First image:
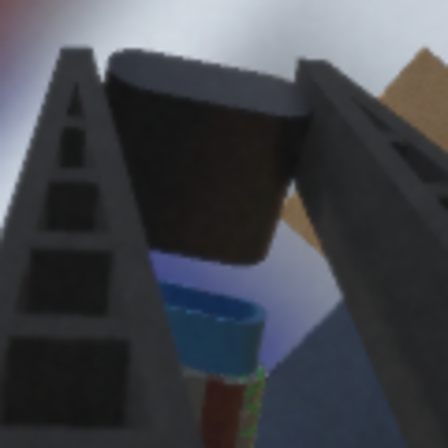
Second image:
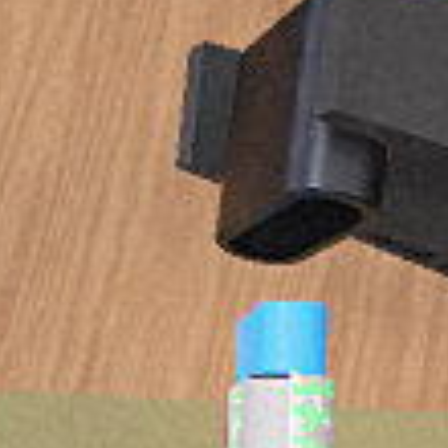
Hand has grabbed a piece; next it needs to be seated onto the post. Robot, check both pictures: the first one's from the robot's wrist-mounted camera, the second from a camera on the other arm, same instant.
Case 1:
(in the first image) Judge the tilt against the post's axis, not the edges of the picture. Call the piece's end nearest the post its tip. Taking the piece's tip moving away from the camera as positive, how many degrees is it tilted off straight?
9°

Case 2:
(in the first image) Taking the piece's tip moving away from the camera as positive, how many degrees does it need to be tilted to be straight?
-9°

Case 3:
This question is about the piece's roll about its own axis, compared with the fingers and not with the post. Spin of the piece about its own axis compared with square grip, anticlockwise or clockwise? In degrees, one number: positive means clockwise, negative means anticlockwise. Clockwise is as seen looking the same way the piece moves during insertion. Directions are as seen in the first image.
5

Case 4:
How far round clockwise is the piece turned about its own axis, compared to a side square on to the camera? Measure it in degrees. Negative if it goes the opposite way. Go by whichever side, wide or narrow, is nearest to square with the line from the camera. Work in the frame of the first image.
-10

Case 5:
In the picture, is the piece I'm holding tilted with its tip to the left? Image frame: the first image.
Yes

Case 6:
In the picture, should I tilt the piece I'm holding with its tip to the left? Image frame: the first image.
No

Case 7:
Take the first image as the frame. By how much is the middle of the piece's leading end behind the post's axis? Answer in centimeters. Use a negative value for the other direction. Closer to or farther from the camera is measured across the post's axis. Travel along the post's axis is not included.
0.0

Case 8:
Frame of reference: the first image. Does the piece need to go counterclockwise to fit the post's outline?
No
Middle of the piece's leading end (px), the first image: (170, 232)
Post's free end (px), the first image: (184, 297)
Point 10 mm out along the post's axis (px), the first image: (194, 231)
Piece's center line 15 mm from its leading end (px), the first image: (196, 137)
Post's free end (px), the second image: (281, 315)
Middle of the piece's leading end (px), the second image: (293, 231)
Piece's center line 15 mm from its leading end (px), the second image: (310, 107)
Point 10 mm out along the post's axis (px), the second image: (284, 231)
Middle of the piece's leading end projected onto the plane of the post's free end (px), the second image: (290, 312)
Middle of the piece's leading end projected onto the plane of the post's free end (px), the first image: (162, 293)

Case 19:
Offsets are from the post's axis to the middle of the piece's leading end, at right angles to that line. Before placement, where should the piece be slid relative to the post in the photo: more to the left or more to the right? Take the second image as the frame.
It should be slid more to the left.

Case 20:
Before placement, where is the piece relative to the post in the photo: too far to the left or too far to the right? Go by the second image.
It's too far to the right.
